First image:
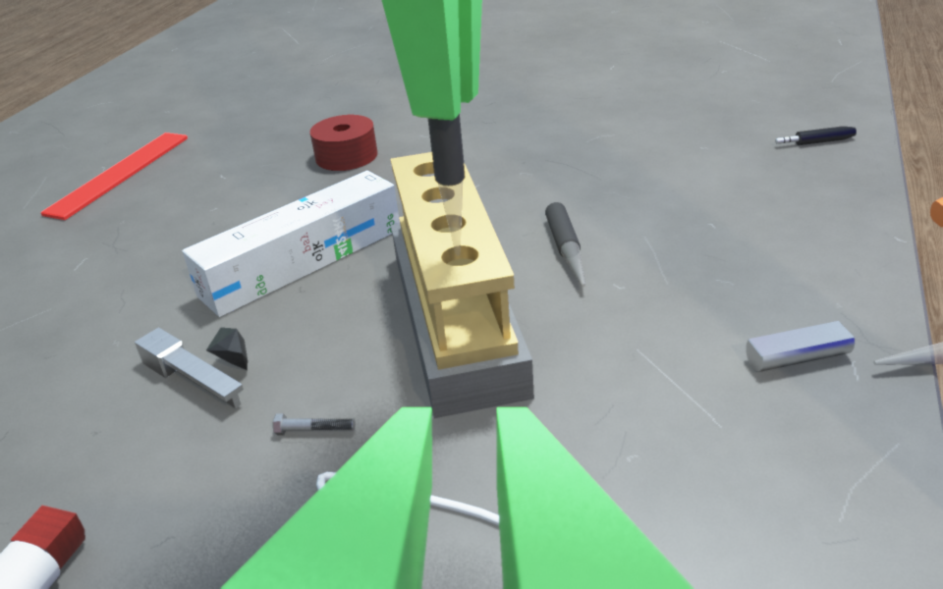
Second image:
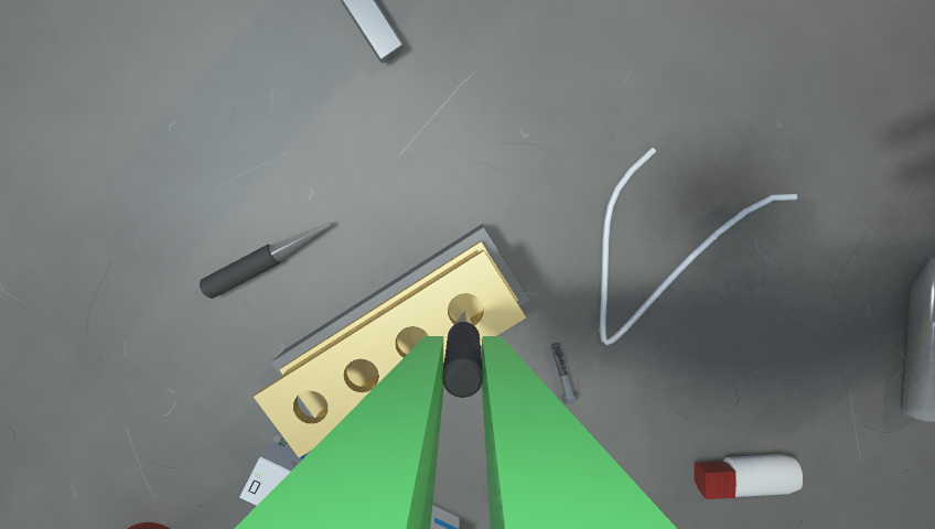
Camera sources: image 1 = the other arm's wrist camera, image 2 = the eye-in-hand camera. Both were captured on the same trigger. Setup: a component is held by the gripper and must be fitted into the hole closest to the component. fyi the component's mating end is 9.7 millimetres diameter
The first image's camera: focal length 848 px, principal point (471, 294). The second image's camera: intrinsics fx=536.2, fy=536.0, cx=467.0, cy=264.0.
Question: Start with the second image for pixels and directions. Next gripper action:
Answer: It's lined up and straight, so push it straight in.
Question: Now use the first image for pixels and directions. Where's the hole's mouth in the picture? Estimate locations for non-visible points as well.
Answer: (460, 255)
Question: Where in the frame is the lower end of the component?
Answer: (457, 254)
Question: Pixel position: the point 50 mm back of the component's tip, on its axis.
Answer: (445, 137)
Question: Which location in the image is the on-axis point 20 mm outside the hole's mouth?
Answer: (455, 211)
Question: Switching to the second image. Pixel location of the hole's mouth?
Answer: (465, 310)
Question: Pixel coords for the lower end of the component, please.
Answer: (464, 313)
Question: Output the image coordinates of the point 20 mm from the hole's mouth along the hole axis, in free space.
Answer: (465, 323)
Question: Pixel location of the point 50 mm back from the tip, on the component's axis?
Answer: (463, 352)
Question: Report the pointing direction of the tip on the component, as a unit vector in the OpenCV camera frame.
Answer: [0.00, -0.16, 0.99]
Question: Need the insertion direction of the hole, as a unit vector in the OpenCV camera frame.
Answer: [-0.01, -0.16, 0.99]
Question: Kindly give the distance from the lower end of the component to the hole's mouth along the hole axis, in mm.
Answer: 0.2 mm
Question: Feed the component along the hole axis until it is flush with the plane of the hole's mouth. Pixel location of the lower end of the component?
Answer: (464, 313)
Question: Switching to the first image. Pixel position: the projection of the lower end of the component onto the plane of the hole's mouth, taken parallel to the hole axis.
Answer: (457, 254)
